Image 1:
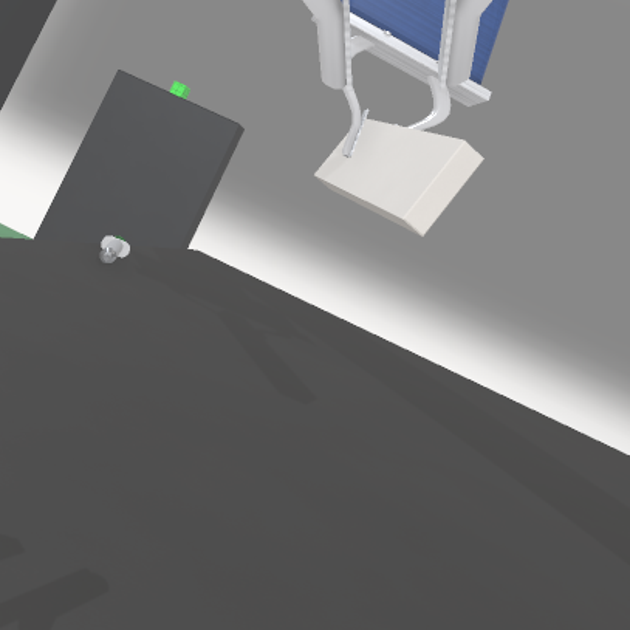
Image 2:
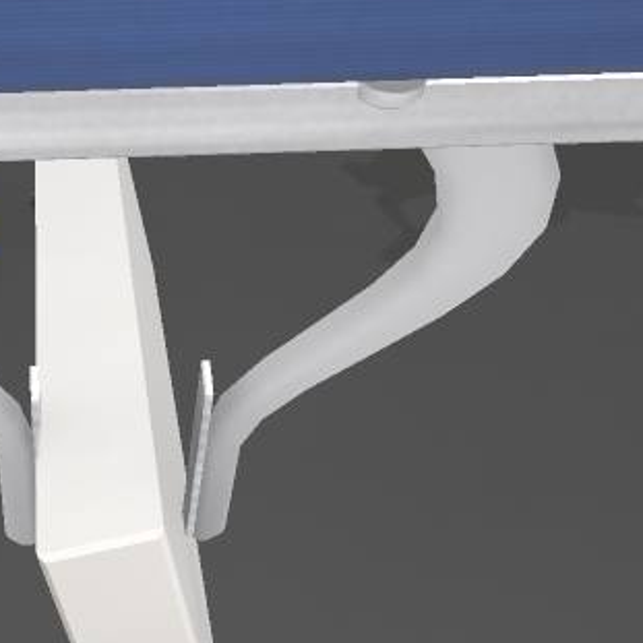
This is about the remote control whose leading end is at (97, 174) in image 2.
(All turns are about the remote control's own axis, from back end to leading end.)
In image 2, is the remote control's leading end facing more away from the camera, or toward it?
Away
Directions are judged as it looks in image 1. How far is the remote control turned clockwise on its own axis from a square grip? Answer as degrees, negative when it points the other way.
14
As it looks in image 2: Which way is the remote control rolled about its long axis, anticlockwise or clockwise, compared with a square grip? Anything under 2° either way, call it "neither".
Anticlockwise
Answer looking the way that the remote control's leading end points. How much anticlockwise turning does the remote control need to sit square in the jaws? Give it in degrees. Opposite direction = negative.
-14
